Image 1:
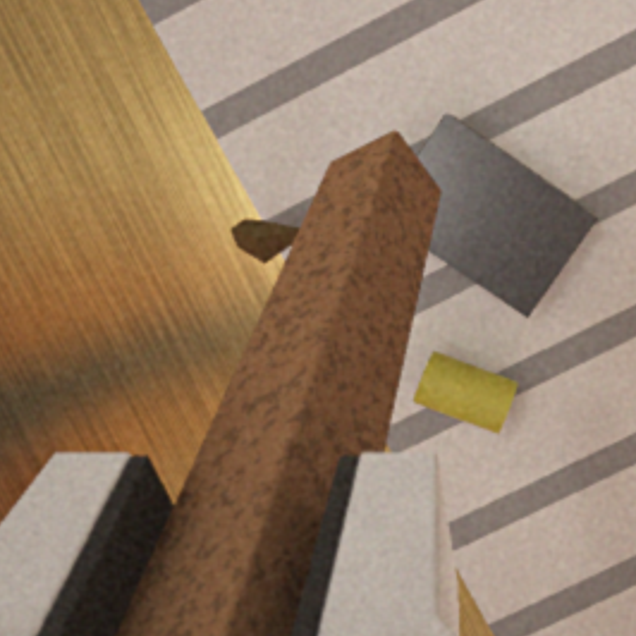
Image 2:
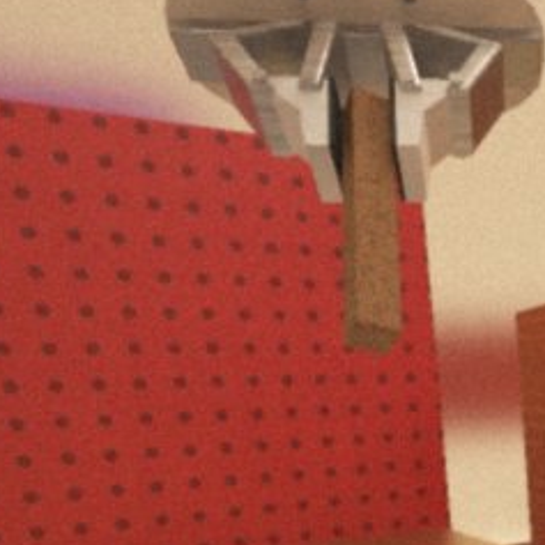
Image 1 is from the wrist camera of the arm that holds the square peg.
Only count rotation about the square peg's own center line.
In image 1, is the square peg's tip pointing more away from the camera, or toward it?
Away
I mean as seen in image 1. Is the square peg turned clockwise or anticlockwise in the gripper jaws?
Anticlockwise
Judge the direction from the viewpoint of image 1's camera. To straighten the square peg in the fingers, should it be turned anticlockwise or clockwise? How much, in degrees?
Clockwise, 28°
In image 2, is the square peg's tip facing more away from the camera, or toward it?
Toward
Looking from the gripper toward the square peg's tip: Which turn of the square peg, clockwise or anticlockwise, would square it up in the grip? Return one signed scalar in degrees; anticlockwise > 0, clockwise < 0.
-28
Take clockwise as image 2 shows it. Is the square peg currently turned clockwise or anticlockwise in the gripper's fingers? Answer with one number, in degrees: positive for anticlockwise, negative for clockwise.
-28
